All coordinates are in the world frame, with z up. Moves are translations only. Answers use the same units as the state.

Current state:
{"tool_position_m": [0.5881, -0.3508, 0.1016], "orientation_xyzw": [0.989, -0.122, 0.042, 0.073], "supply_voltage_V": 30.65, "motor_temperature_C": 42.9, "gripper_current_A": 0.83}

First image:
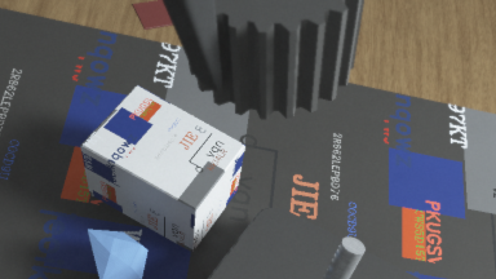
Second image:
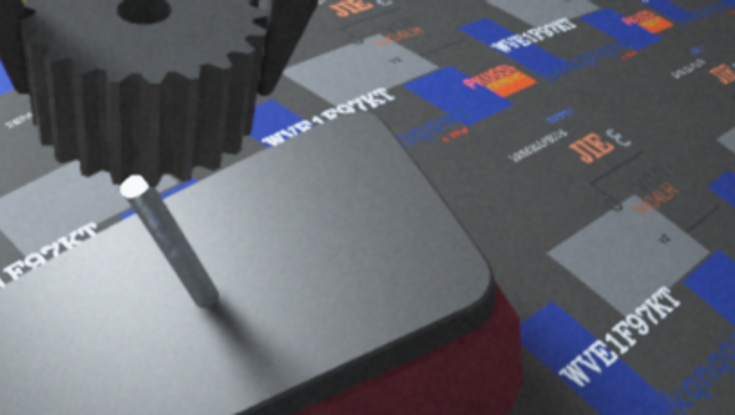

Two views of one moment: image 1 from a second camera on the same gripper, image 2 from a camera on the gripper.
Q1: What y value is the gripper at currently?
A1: -0.3508
